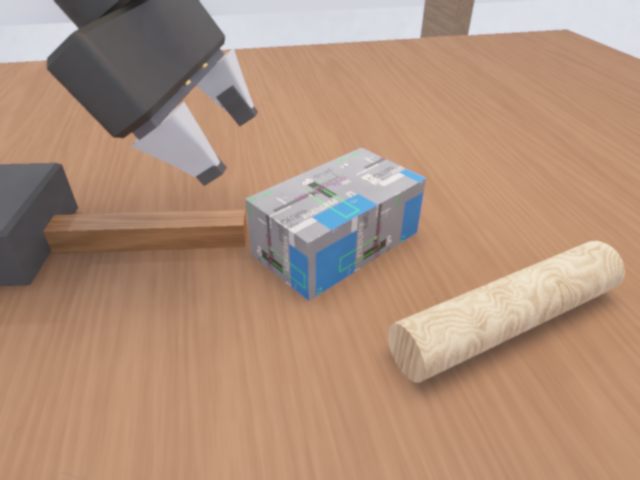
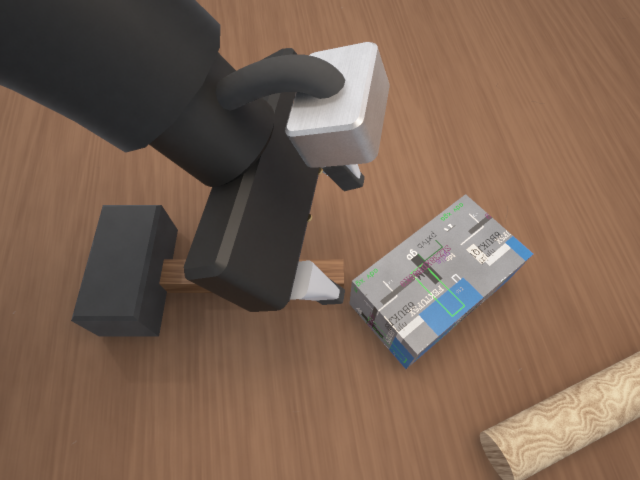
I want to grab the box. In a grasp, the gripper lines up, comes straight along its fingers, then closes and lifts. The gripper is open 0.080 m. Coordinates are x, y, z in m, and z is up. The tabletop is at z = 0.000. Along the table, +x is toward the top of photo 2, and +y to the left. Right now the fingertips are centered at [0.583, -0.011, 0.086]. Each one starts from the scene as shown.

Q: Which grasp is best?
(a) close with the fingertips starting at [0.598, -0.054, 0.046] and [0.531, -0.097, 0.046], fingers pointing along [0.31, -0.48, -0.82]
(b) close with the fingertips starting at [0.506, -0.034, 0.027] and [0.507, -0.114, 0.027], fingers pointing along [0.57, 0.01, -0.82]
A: (a)

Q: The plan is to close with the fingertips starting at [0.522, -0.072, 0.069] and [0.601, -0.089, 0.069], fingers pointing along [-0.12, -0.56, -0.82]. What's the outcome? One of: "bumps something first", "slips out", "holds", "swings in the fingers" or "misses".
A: misses

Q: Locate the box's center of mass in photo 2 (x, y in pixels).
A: [436, 280]

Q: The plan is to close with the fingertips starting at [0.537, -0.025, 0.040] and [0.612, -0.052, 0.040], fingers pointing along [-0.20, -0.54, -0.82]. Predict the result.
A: It slips out as the fingers close.

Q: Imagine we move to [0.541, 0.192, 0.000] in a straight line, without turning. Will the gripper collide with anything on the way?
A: Yes.

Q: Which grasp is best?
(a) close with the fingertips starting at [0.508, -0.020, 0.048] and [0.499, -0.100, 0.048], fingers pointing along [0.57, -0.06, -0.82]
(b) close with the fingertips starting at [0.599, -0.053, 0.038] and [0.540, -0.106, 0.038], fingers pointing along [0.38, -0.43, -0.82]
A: (b)
